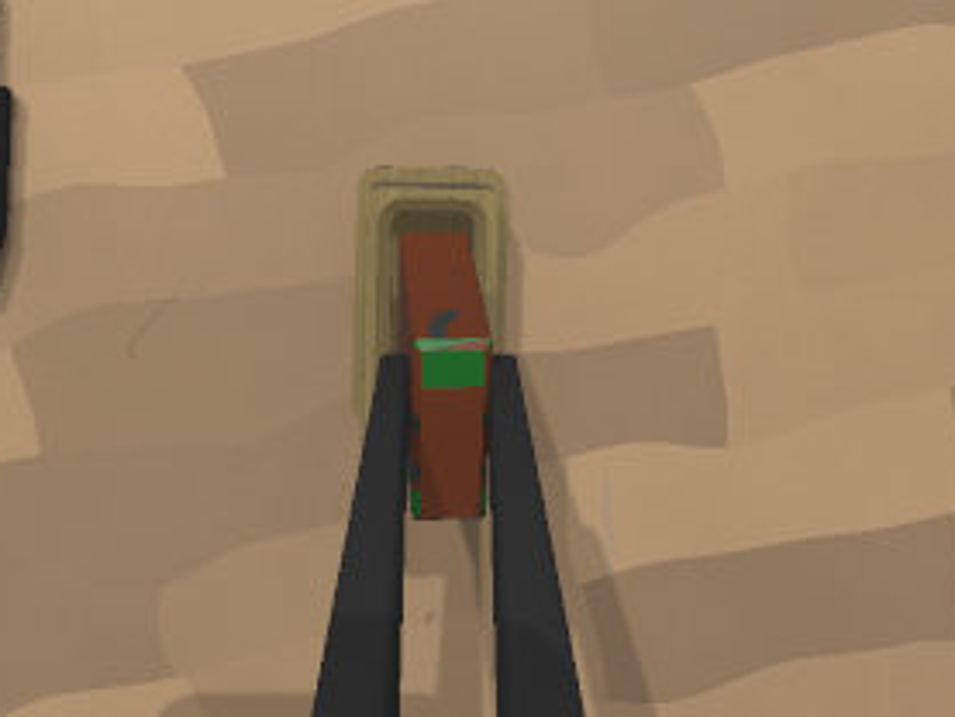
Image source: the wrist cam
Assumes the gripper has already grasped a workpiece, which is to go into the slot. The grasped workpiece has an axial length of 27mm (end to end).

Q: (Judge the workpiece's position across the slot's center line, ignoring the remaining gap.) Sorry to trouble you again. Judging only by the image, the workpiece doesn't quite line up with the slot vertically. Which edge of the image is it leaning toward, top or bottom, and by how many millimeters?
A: Top, 1.0 mm
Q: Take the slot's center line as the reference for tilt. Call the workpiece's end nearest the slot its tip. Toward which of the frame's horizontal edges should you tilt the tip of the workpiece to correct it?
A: Toward the bottom edge
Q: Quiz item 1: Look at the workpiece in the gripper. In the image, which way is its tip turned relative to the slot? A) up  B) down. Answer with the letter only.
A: A
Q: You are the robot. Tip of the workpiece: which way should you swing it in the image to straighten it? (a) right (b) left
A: a
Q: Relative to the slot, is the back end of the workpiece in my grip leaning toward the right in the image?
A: Yes
